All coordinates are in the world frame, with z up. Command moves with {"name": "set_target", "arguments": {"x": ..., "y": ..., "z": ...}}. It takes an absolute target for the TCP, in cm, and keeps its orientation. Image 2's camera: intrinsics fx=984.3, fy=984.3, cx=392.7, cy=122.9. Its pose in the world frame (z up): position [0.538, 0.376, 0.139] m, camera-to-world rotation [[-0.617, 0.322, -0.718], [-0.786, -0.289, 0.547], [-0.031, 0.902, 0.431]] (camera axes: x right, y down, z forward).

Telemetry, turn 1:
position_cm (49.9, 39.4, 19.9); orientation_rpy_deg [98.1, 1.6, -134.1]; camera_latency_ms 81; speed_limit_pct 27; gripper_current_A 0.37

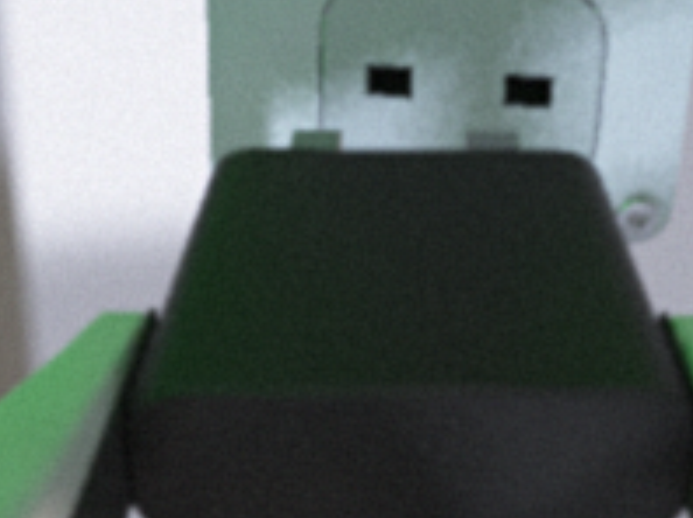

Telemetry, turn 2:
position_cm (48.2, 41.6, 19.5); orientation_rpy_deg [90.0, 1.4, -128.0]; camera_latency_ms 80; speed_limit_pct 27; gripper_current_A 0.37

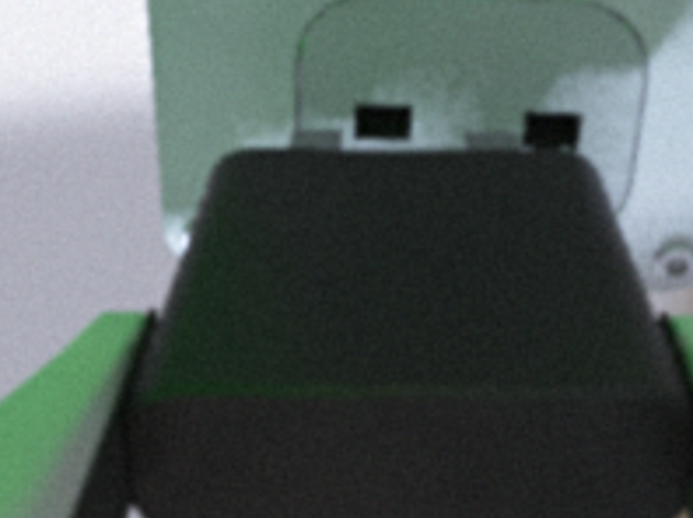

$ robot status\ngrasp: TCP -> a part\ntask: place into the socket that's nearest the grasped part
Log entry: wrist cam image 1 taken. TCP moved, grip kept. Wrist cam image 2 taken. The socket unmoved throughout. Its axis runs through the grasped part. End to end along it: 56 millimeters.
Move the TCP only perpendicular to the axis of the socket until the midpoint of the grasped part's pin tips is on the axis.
{"name": "set_target", "arguments": {"x": 47.7, "y": 40.9, "z": 19.4}}
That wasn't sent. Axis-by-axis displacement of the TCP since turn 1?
(-1.7, 2.2, -0.4)
